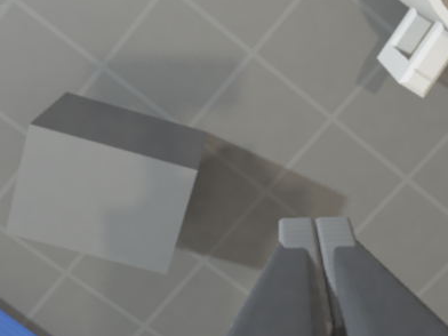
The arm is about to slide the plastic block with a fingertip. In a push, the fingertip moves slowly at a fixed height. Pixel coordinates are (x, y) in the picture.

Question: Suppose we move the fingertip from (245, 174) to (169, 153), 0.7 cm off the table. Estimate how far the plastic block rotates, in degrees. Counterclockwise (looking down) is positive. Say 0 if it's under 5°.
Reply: 19
